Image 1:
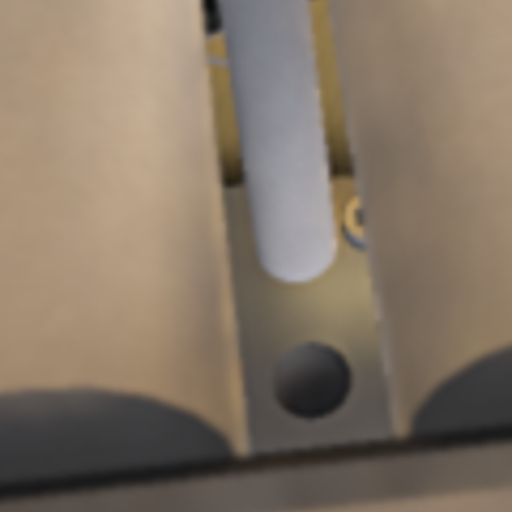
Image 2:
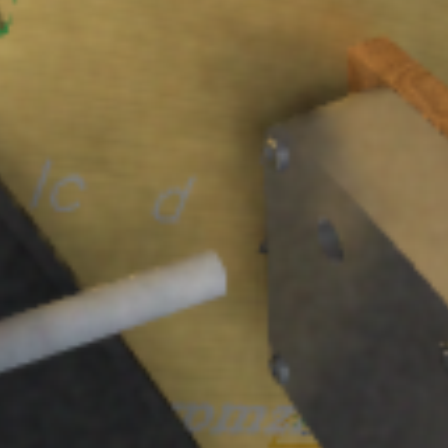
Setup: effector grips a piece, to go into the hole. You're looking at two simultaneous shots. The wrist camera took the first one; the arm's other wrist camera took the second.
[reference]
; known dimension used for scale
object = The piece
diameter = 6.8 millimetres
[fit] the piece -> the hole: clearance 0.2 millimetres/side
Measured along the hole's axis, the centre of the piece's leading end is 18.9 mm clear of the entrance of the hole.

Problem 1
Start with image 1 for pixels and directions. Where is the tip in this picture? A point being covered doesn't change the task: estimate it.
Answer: (296, 244)
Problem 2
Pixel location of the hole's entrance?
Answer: (311, 380)
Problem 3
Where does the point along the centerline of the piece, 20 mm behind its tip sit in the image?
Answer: (277, 106)
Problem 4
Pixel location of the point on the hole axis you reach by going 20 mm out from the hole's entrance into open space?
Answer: (281, 258)
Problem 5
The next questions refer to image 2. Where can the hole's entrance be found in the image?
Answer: (330, 241)
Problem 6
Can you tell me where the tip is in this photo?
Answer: (216, 272)
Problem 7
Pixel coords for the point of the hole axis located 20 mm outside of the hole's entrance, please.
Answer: (215, 288)
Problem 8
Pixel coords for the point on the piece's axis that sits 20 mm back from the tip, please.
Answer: (92, 314)
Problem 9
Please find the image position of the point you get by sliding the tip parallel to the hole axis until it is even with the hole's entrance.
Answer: (323, 228)
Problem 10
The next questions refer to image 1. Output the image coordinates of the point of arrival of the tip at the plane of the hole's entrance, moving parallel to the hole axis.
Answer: (323, 359)
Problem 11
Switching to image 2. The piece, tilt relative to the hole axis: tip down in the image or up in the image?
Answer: Down
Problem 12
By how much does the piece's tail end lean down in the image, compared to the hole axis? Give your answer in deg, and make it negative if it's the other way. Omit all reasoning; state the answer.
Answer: -2.4
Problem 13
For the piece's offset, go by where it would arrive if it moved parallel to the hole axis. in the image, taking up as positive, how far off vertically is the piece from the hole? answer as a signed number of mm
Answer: +2.2 mm
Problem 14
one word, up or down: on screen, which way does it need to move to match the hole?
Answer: down
